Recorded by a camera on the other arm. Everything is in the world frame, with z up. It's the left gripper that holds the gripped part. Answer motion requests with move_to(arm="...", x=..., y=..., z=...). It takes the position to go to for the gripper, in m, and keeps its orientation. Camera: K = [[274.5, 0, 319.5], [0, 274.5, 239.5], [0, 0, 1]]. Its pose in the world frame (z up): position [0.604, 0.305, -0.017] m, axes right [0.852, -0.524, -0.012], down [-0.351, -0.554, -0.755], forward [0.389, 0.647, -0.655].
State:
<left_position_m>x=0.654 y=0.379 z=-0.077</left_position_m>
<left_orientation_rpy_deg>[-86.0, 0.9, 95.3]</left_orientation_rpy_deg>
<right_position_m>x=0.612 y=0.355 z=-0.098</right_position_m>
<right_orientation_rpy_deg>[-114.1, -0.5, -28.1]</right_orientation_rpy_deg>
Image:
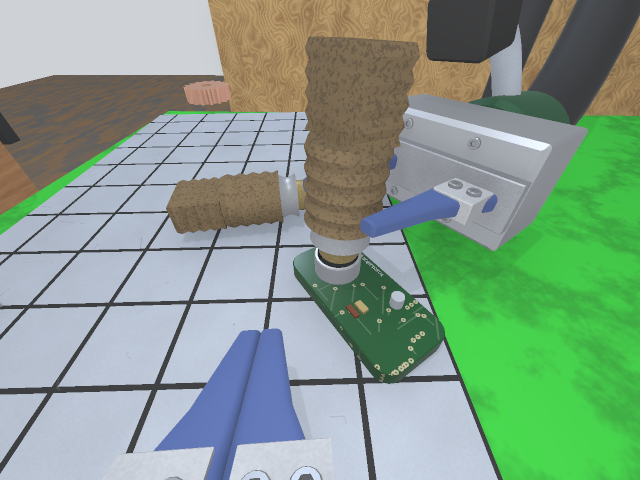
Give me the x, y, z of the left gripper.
x=0.654 y=0.379 z=-0.077

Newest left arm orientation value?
[-86.0, 0.9, 95.3]

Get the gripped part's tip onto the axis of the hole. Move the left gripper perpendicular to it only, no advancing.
move_to(arm="left", x=0.654, y=0.379, z=-0.077)
